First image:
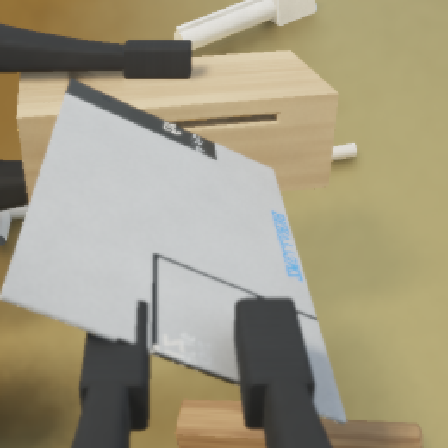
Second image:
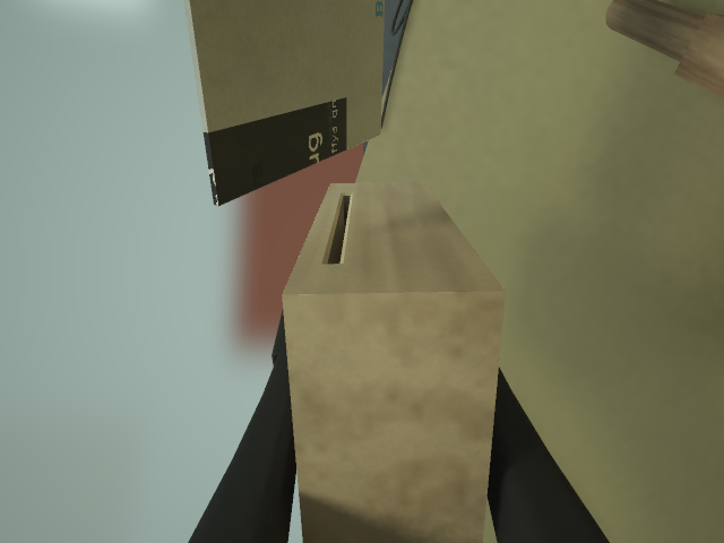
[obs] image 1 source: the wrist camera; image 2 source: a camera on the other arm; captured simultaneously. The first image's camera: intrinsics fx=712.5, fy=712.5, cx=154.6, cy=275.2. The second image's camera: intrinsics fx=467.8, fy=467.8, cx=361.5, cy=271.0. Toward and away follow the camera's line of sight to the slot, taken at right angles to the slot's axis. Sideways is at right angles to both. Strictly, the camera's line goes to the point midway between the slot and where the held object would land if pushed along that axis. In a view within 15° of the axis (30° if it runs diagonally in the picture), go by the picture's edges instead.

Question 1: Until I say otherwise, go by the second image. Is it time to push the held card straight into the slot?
Not yet. Swing the held card's tail end 9° away from the camera, pivoting on its tip. Turn it 27° counterclockwise, as seen from its tail end. Move the held card 4.2 mm right and 1.1 mm away from the camera. Then guide it straight in.
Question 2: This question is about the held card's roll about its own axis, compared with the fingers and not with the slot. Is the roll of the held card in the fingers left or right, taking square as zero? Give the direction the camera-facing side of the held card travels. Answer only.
Left
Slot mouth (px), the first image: [173, 126]
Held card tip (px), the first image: [174, 126]
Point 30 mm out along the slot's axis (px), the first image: [195, 173]
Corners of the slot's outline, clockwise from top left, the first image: [68, 131], [276, 114], [275, 121], [68, 137]
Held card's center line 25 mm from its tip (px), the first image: [176, 172]
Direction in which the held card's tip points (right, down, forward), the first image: [0.01, -0.56, 0.83]
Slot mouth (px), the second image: [341, 218]
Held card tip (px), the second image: [317, 162]
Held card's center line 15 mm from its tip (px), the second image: [314, 75]
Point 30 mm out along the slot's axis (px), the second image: [335, 51]
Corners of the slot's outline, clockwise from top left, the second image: [343, 193], [350, 193], [339, 261], [326, 261]
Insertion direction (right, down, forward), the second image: [0.02, 0.94, 0.34]
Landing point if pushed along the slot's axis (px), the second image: [320, 220]
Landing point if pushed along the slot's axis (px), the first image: [167, 111]
